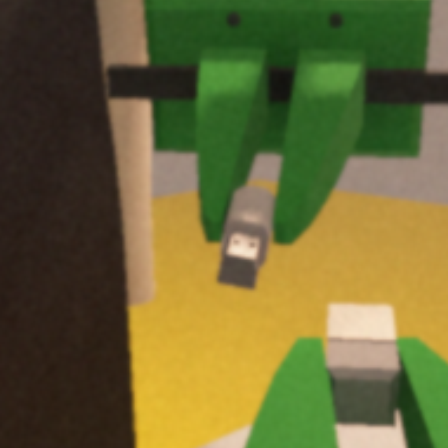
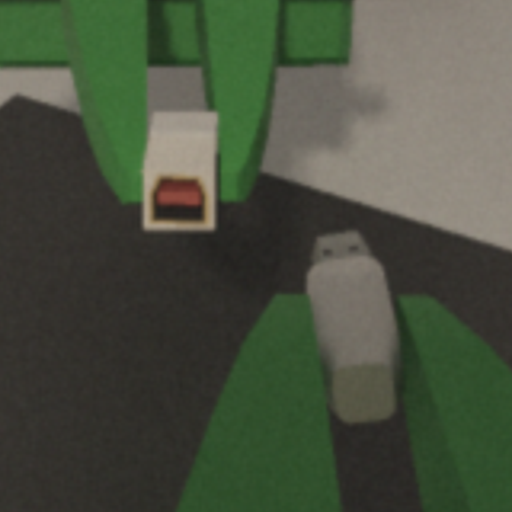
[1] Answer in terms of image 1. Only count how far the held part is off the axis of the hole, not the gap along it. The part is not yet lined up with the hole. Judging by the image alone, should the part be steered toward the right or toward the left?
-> Toward the right
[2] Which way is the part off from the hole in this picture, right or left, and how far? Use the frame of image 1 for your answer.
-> Left, 24.1 mm
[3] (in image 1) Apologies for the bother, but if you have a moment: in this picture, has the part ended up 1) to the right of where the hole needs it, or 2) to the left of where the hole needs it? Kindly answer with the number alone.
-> 2
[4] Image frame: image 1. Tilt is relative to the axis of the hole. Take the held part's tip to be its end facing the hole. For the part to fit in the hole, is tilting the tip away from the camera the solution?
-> No
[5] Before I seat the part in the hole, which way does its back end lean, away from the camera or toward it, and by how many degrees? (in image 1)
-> Toward the camera, by 5 degrees.
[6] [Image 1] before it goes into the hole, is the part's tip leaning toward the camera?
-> no
